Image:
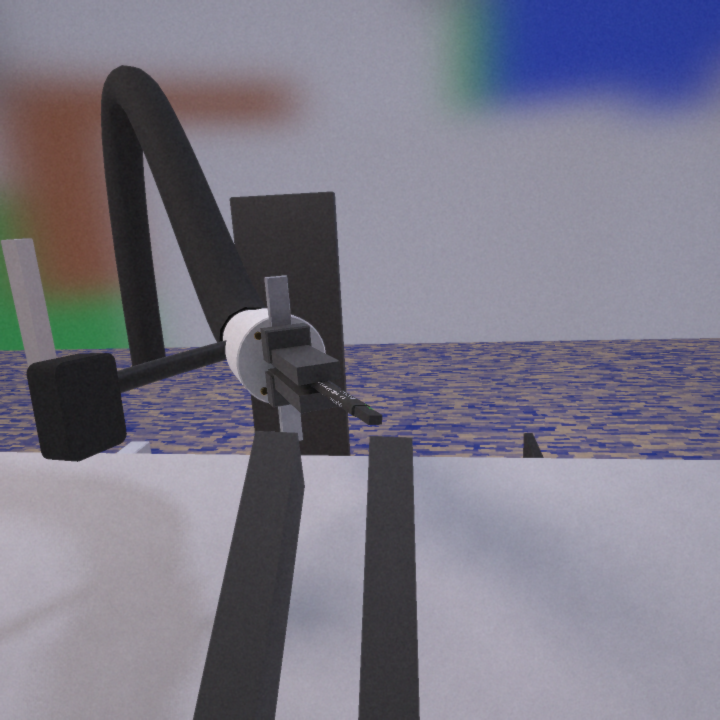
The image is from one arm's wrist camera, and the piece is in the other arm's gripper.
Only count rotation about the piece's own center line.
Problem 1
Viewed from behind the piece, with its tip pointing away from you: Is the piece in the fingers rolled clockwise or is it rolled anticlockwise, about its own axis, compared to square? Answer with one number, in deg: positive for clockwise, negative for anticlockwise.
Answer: -10
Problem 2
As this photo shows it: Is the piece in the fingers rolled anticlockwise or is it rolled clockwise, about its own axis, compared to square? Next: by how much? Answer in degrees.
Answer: Clockwise, 10°
